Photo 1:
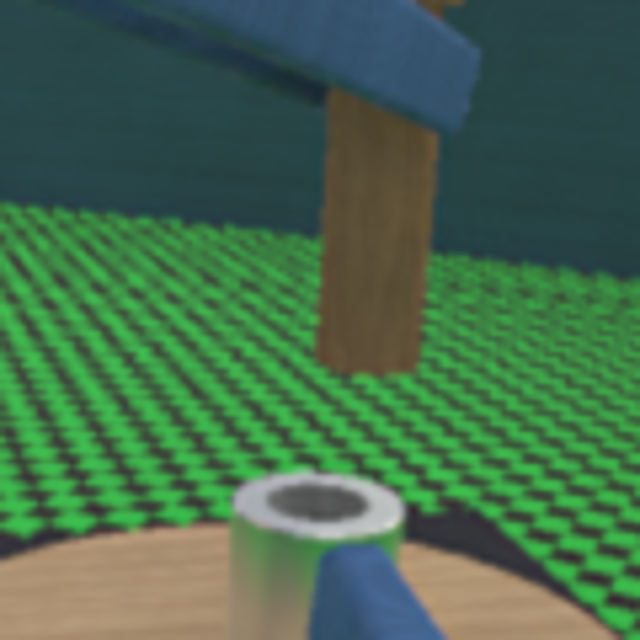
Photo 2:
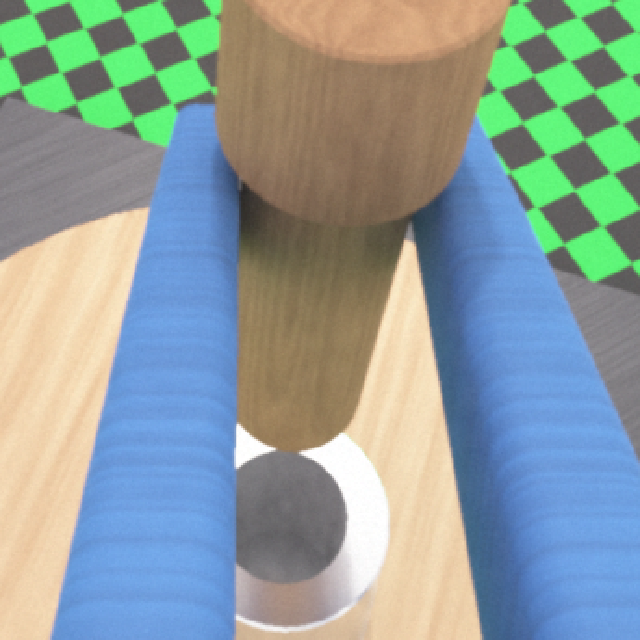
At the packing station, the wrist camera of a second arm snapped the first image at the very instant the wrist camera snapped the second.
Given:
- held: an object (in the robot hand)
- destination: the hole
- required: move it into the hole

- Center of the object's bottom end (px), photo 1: [366, 360]
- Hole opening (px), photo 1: [318, 502]
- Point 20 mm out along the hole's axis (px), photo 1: [324, 400]
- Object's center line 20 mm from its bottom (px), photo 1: [375, 254]
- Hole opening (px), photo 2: [282, 514]
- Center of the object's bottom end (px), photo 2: [291, 384]
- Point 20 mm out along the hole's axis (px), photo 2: [286, 465]
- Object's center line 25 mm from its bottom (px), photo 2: [306, 302]
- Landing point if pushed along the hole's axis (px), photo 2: [286, 455]
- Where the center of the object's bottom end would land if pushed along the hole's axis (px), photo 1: [358, 494]
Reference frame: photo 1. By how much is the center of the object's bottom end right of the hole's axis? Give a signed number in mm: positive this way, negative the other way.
+8
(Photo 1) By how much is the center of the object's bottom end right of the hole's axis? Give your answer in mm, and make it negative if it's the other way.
+8
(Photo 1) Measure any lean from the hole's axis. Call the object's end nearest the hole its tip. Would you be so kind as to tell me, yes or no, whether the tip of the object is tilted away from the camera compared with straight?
Yes
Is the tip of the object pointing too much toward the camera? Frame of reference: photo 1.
No
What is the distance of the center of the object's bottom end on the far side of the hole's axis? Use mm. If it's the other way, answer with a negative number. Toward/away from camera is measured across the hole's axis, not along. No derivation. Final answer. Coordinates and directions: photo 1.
+5
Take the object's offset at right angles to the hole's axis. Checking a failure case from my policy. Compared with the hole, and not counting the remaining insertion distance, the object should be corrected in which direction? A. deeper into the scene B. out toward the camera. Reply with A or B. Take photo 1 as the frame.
B
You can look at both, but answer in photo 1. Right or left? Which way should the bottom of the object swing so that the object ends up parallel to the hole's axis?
Right
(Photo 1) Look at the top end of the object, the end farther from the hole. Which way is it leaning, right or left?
Right
